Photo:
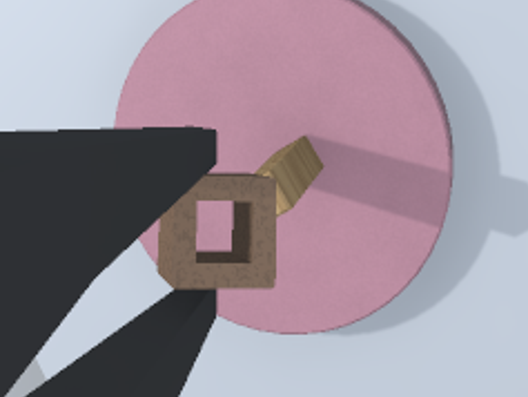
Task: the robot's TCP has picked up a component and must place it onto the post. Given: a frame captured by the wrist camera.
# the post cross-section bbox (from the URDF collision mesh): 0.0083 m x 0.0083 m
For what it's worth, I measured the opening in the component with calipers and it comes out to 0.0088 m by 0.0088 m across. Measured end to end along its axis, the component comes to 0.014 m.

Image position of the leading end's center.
(206, 222)
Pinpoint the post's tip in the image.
(263, 200)
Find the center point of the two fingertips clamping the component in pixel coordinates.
(207, 218)
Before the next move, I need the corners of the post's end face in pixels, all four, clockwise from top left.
(239, 192), (268, 175), (287, 208), (257, 225)
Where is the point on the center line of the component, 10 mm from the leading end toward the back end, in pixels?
(219, 228)
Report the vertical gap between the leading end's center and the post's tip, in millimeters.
28.6
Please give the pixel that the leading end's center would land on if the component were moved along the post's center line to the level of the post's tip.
(251, 179)
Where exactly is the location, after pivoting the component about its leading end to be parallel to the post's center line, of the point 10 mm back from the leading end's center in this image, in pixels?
(187, 242)
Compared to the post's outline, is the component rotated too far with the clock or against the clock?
with
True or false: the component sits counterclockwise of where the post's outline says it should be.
False.
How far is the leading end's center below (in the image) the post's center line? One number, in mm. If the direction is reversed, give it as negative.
-3.8
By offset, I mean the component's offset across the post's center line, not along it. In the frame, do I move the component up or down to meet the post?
down
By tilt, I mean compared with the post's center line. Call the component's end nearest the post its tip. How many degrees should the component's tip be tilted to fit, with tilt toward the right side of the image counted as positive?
29°
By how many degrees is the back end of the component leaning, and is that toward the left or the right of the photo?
29°, toward the right.
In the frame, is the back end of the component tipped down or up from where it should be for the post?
up
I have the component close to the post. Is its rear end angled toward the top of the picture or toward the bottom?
Top
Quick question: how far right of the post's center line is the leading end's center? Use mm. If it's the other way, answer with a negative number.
-2.4
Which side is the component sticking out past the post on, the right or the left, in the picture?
left
